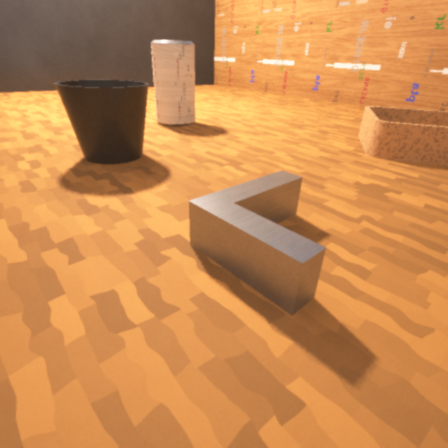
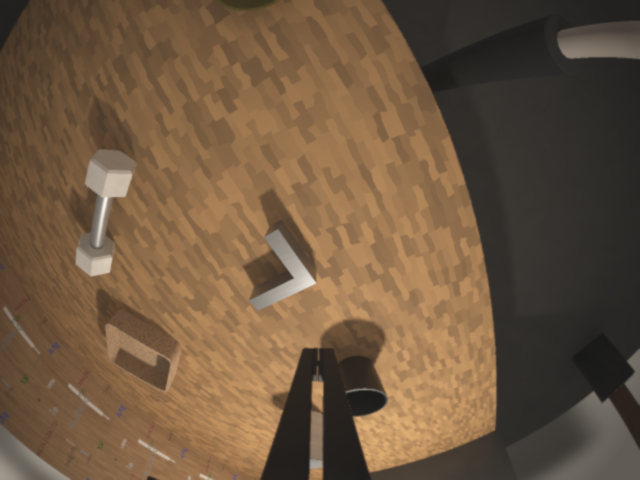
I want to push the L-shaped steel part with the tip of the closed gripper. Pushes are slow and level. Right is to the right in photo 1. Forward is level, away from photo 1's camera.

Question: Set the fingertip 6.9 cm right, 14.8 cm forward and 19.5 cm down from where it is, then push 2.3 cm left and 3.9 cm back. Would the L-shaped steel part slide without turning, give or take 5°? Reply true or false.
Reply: true
